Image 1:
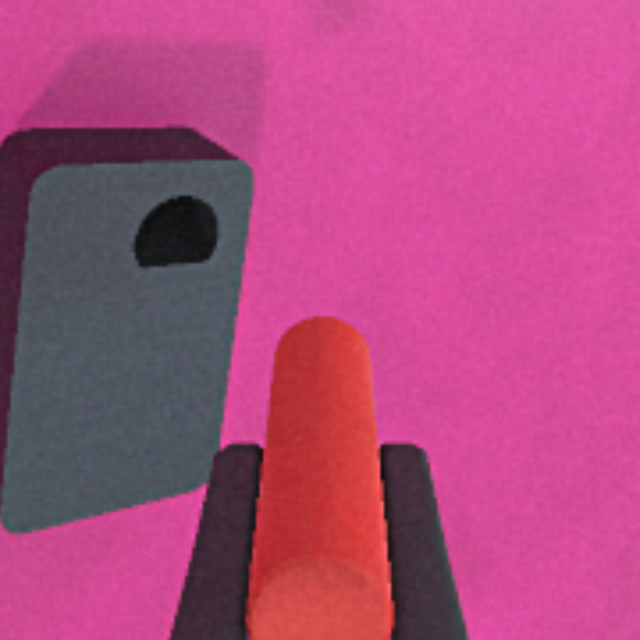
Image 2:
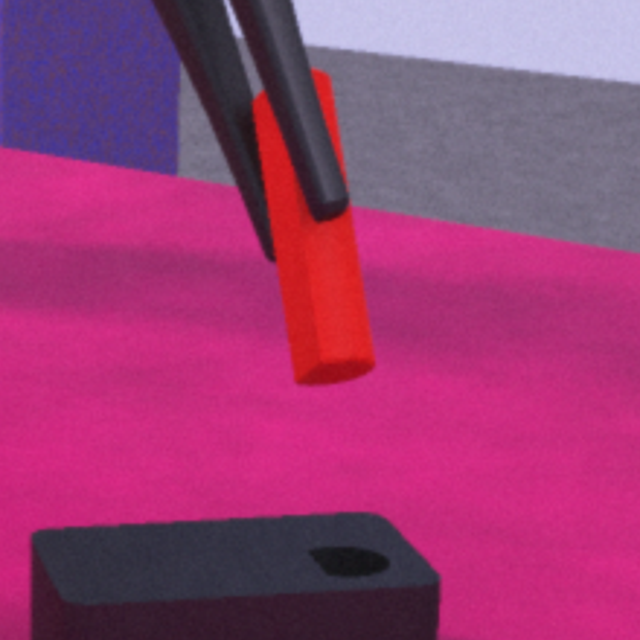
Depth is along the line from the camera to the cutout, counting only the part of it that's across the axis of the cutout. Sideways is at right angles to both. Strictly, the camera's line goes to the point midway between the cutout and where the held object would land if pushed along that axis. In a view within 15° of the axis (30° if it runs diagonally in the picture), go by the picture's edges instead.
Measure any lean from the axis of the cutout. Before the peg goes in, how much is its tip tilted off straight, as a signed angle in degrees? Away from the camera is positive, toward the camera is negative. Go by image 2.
-30°
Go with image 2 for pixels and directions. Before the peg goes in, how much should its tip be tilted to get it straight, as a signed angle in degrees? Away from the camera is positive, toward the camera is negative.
+30°
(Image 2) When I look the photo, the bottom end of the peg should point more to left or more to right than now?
left
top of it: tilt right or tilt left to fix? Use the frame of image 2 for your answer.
right
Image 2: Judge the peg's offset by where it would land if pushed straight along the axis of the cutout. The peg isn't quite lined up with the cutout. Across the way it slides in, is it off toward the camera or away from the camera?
toward
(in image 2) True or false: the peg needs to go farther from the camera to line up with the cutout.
True
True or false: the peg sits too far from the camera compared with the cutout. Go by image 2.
False
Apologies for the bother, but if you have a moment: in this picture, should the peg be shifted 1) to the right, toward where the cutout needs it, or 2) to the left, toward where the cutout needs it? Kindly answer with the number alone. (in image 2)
1
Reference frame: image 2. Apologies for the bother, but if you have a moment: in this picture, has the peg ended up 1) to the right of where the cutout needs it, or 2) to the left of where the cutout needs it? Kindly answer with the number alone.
2
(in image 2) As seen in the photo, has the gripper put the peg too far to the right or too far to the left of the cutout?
It has put it too far to the left.
